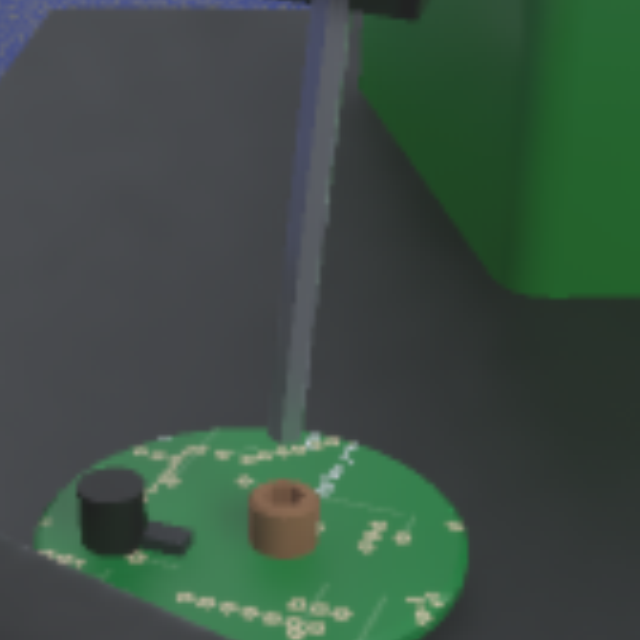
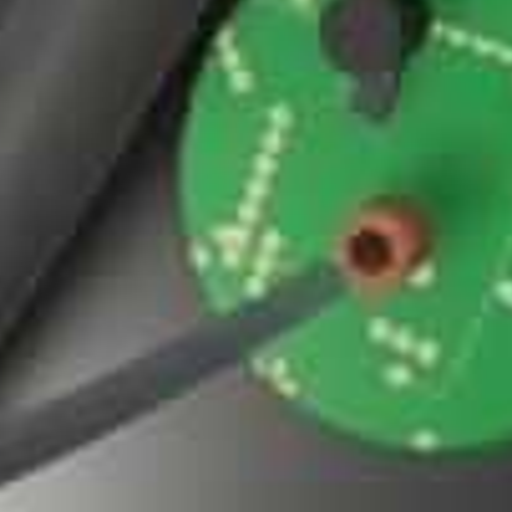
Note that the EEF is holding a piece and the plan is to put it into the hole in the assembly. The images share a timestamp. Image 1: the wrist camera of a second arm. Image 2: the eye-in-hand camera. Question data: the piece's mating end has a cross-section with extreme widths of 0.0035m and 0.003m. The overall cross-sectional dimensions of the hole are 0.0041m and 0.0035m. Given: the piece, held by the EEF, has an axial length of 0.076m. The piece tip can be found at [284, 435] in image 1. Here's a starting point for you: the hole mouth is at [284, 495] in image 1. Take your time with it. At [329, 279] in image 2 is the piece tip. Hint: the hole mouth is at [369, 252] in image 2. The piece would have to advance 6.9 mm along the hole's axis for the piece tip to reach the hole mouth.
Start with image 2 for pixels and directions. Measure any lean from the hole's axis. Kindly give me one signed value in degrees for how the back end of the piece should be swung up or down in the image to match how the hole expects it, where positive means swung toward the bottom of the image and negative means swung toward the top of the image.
-4°
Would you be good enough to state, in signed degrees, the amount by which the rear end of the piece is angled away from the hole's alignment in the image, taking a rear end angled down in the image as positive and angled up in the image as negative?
+4°
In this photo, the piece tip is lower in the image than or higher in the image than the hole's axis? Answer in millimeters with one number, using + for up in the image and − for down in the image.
0.0
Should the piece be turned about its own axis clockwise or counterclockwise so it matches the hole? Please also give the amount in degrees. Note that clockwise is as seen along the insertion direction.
Hard to tell from this view: probably between 13 degrees clockwise and 16 degrees counterclockwise. A closer look or another angle would help.
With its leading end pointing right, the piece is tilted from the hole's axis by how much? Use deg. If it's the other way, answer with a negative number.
9
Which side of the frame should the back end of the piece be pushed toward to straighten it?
Right
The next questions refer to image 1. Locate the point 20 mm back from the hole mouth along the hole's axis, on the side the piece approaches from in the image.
[287, 311]
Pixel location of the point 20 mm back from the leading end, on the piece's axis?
[303, 259]
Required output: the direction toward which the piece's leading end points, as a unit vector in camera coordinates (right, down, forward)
[-0.14, 0.75, 0.64]
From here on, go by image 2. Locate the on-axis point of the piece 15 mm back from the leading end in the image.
[195, 357]
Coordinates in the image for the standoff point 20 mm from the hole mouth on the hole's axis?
[242, 340]
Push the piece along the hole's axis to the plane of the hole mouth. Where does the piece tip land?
[368, 251]
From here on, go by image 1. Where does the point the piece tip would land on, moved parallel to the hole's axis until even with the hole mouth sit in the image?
[283, 496]
